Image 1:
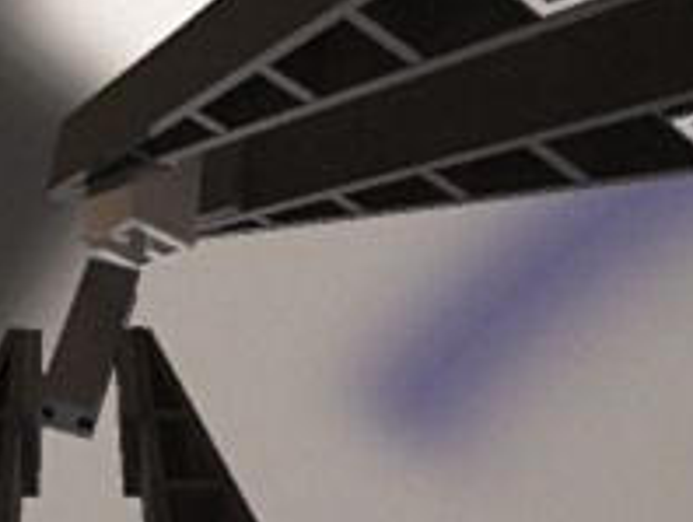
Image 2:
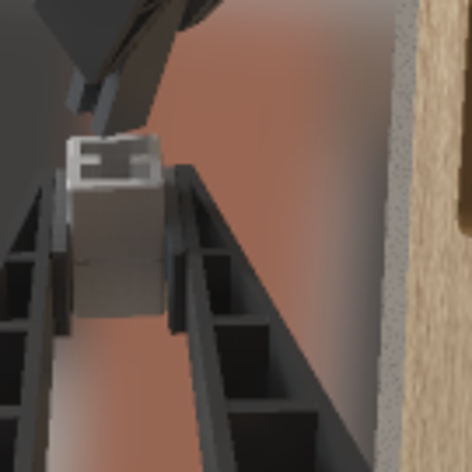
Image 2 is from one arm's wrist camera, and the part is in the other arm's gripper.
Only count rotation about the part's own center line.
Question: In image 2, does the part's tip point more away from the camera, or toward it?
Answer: away
